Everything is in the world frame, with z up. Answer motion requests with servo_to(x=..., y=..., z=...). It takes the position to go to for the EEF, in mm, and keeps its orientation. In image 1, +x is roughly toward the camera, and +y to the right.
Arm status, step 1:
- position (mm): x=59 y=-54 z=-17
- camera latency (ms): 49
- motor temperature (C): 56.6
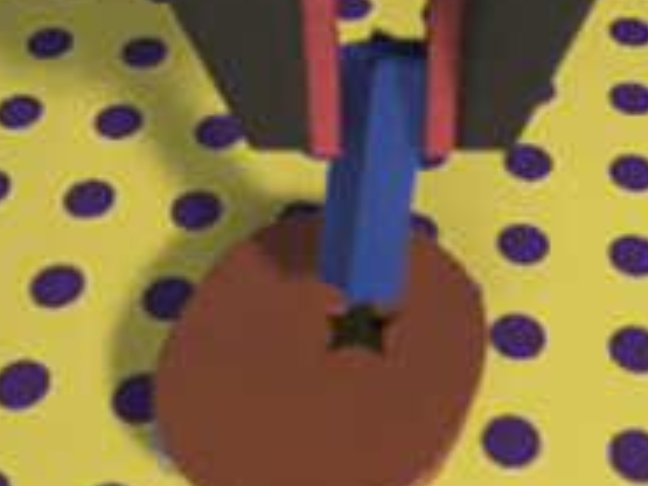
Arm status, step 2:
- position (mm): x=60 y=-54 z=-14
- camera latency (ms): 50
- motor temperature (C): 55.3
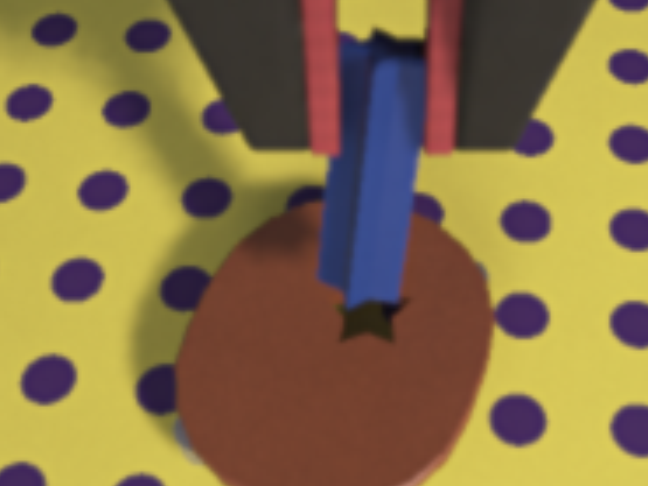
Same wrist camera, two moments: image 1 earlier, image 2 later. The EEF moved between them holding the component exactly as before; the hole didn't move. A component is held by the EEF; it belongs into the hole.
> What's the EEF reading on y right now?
-54
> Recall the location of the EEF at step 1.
x=59 y=-54 z=-17
